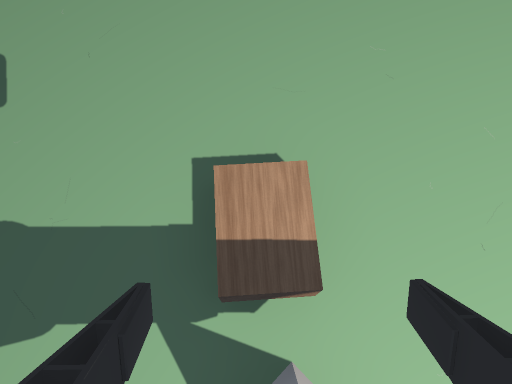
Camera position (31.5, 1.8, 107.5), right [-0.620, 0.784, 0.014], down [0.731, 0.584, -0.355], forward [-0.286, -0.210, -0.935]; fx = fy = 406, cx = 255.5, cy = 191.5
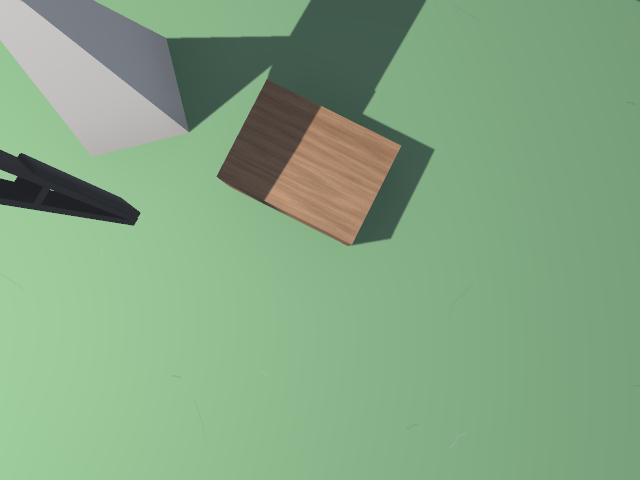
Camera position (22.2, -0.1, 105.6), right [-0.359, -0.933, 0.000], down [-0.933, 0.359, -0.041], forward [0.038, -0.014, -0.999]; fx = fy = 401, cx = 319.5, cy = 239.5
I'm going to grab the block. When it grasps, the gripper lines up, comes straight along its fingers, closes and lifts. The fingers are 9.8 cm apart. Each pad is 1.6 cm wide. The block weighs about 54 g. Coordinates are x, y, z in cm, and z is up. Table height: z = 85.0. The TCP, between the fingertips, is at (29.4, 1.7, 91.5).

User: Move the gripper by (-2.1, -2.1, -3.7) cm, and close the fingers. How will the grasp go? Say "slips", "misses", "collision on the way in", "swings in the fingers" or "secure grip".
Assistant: secure grip

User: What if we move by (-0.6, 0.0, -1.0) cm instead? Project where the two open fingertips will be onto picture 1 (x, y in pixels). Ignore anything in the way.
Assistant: (166, 293) and (406, 289)

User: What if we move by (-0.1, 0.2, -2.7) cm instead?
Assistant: (170, 308) and (390, 305)

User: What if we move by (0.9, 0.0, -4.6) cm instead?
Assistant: (160, 327) and (362, 324)

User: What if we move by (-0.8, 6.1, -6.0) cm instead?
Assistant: (281, 379) and (477, 376)

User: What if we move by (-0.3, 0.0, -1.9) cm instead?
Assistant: (167, 299) and (395, 296)
